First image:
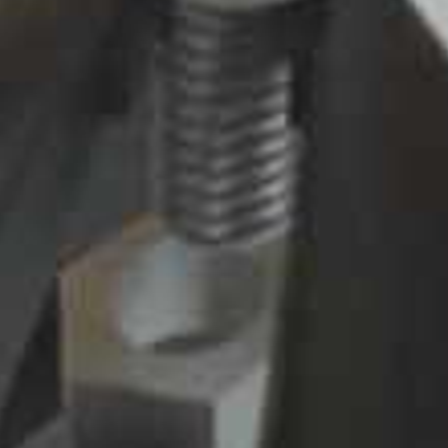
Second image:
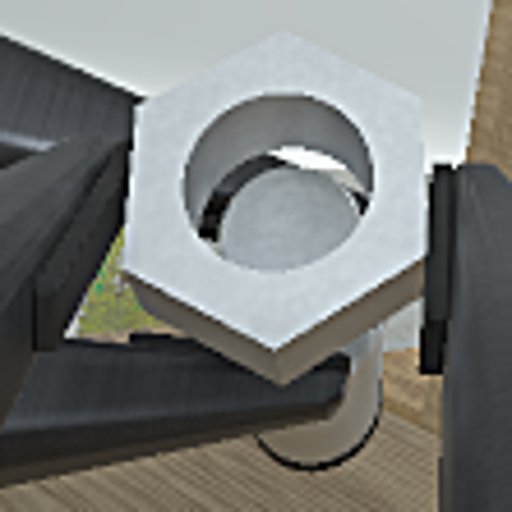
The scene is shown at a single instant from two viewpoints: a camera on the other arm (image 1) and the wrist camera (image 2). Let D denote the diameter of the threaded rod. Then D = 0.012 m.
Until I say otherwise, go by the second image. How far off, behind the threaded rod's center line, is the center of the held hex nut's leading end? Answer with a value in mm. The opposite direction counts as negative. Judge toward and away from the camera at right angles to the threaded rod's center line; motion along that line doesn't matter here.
-2.9
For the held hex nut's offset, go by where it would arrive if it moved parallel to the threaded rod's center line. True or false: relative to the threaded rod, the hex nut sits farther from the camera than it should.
False
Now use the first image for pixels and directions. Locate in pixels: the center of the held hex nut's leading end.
(190, 291)
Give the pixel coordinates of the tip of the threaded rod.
(228, 199)
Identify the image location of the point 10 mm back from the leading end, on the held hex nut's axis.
(186, 390)
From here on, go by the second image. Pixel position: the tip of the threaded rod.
(290, 232)
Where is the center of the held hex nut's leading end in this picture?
(286, 229)
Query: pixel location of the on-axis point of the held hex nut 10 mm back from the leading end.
(279, 179)
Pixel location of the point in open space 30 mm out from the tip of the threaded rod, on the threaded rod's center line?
(267, 73)
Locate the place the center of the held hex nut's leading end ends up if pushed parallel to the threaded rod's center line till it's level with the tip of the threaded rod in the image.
(292, 268)
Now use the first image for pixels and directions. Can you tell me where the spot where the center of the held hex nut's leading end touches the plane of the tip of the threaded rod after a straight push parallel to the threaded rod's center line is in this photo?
(194, 191)
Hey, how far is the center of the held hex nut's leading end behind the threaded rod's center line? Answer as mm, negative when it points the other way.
+1.1
